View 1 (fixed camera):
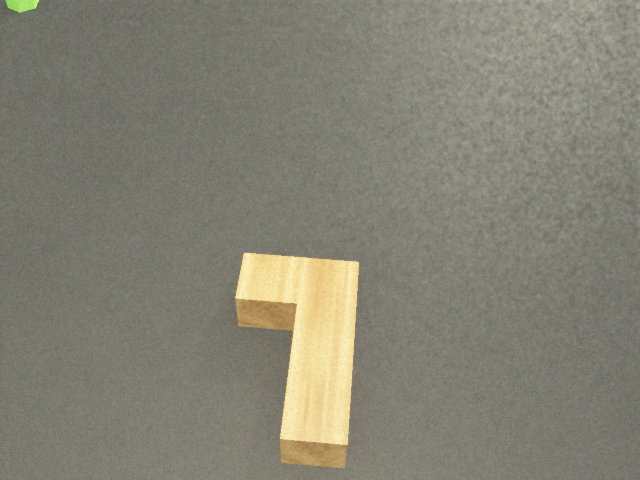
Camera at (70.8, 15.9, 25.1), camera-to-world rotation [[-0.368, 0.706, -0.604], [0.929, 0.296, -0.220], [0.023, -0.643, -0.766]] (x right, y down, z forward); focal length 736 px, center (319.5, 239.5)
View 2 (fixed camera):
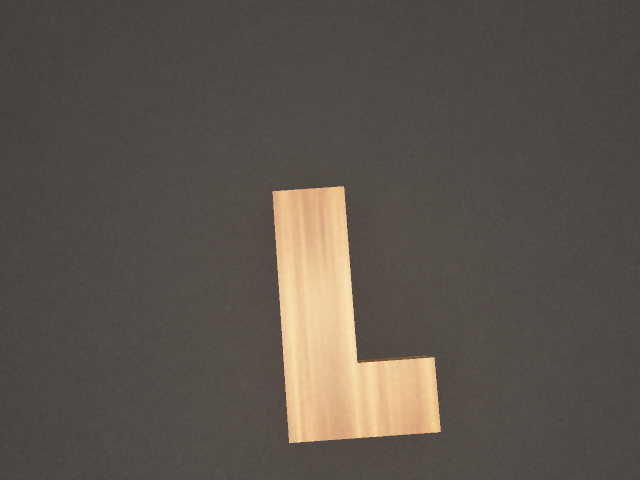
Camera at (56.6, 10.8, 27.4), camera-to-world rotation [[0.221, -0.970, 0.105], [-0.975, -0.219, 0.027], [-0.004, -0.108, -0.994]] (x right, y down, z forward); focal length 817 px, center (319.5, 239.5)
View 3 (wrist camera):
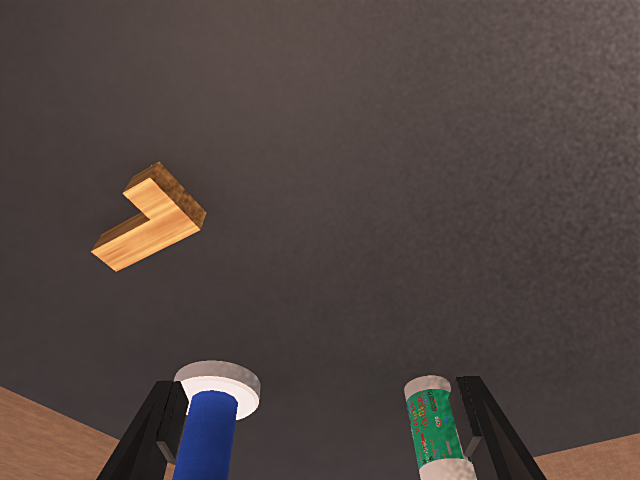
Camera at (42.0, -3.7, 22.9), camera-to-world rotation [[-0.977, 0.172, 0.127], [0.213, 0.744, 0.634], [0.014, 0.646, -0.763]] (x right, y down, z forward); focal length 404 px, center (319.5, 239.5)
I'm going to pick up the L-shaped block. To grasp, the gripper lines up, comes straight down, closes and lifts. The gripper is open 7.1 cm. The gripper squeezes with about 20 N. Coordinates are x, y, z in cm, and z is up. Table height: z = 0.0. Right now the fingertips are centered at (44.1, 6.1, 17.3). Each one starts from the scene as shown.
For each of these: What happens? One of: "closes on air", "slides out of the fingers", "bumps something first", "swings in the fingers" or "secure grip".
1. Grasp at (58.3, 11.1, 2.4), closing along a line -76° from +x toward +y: closes on air
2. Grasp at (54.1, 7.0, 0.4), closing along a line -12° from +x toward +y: slides out of the fingers
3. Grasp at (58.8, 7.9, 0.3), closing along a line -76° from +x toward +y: bumps something first
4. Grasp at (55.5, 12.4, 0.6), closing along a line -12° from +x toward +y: bumps something first
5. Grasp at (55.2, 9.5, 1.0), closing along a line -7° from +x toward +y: secure grip
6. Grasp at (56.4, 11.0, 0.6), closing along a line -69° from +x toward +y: secure grip
